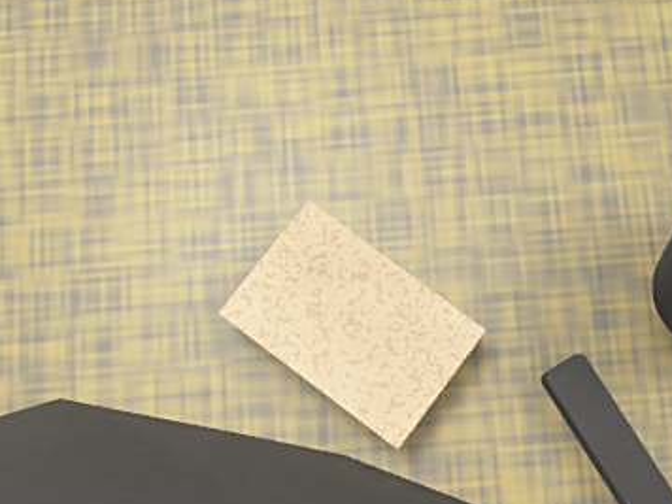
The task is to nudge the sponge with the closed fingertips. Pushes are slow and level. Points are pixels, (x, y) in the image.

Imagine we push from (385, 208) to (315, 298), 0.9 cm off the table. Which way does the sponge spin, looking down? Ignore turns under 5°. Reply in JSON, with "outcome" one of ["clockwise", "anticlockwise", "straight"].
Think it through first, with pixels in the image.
In the image, it goes mostly down.
The center of mass is at (354, 326).
The push's line passes left of the center of mass.
Pushing down, left of the center of mass, turns it counterclockwise.
Answer: {"outcome": "anticlockwise"}
